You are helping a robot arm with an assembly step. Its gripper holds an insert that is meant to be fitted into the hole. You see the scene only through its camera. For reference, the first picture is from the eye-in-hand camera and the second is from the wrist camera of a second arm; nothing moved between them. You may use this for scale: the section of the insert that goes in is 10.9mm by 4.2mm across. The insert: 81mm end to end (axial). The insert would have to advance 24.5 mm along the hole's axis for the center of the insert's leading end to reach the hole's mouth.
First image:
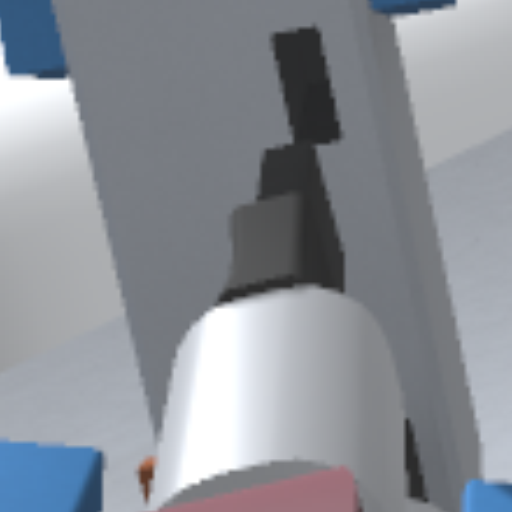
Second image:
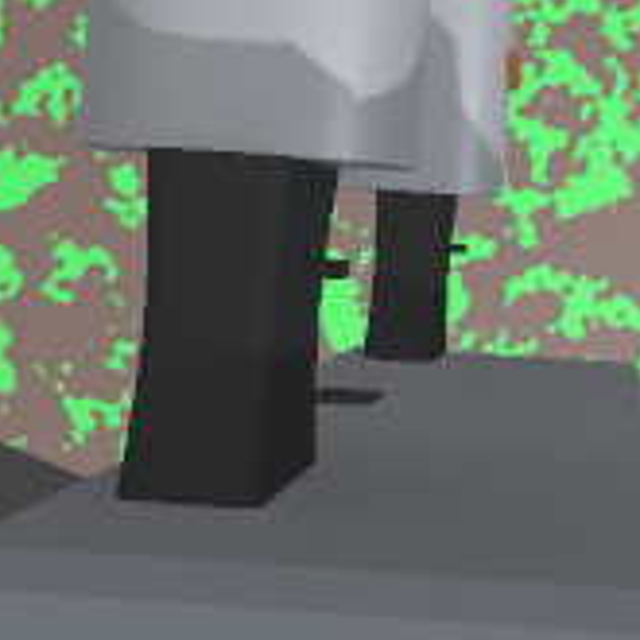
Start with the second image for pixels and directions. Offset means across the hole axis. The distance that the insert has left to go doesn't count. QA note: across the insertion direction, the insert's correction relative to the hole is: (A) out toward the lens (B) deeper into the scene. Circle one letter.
A

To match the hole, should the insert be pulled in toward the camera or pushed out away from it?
Pulled in

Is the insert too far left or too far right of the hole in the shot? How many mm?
Left, 1 mm

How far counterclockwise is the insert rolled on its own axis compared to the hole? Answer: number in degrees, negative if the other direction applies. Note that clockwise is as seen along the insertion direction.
+3

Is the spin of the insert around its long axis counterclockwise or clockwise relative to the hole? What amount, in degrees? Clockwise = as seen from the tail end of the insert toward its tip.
Counterclockwise, 3°

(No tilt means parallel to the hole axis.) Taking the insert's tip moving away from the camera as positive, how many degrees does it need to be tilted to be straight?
2°

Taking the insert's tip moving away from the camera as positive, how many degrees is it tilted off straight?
-2°
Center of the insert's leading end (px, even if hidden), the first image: [304, 203]
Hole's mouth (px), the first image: [306, 87]
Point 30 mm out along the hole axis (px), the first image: [280, 210]
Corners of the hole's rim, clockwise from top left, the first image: [269, 34], [318, 25], [342, 140], [295, 149]
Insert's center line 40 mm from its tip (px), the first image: [285, 447]
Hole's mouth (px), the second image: [345, 396]
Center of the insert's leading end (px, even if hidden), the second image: [360, 30]
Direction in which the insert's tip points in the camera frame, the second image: [-0.03, 0.99, -0.14]
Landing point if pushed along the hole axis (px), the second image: [331, 392]
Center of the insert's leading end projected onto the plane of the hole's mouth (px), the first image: [323, 104]
